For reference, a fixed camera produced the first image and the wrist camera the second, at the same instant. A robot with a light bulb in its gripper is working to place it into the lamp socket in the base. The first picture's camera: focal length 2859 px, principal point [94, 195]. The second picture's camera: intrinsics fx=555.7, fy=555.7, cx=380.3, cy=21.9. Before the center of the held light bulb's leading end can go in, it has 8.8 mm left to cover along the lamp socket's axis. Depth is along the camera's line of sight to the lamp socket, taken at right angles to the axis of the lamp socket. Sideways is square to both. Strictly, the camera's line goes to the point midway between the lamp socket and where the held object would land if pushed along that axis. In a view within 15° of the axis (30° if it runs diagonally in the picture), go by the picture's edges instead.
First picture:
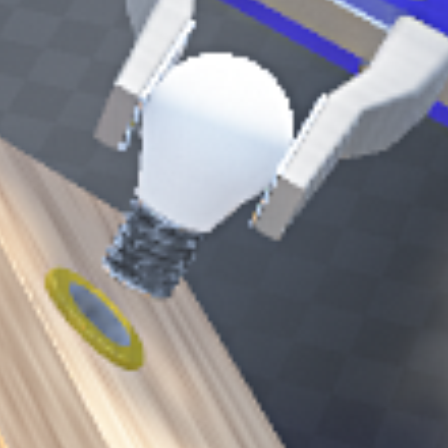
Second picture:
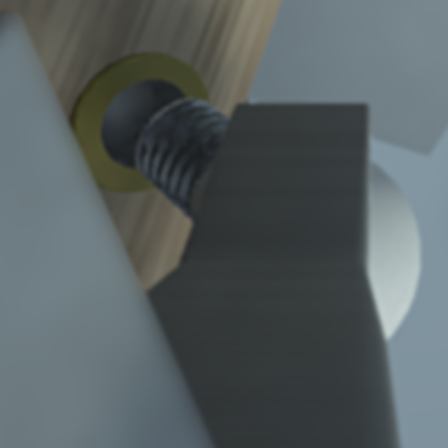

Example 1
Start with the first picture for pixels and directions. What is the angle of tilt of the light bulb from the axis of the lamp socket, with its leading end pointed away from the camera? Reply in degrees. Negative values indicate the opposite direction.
+1

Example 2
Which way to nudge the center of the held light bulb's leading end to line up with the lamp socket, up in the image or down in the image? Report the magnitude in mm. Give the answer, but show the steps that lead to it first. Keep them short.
Leading end at [135, 280], lamp socket at [99, 314]
Gap along the axis ≈ 8.8 mm
Pushed straight in, it lands at [99, 314]
Its miss has a component of 0.0 px down in the image
Scale that way ≈ 5.82 px/mm
Offset = 0.0 / 5.82 = 0.0 mm
Final answer: 0.0 mm

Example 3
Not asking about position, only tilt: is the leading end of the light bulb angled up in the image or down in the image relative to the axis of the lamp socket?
down
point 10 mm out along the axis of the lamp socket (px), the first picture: [140, 275]
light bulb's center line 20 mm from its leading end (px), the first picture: [189, 180]
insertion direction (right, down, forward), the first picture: [-0.69, 0.68, 0.25]
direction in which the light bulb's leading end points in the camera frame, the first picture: [-0.46, 0.85, 0.25]
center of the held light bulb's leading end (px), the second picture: [175, 137]
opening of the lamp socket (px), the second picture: [148, 123]
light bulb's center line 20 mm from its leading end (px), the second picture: [263, 208]
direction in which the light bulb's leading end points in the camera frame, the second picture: [-0.77, -0.36, 0.52]
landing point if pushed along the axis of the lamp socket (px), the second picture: [148, 123]
